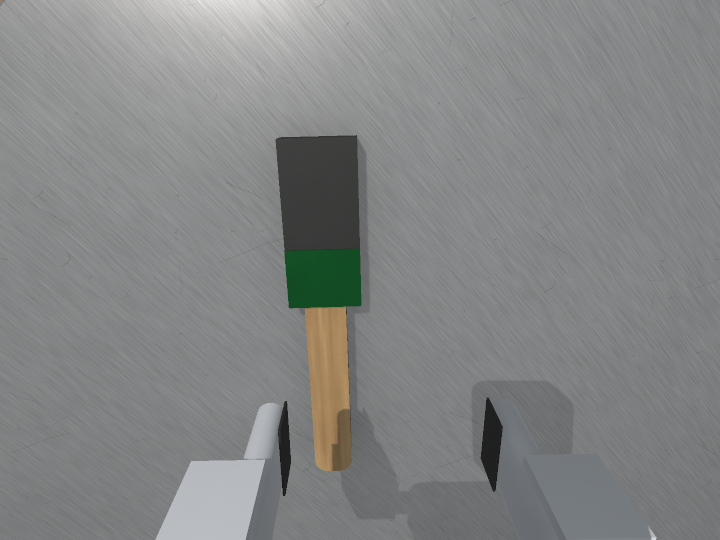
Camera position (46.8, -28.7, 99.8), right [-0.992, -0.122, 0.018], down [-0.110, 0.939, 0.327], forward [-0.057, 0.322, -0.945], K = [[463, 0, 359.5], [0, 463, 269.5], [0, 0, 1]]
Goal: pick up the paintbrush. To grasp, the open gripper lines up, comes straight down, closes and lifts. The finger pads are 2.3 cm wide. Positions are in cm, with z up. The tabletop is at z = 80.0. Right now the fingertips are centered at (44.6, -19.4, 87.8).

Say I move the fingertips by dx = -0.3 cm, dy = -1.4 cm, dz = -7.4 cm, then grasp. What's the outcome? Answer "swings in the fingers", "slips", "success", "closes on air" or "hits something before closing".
hits something before closing
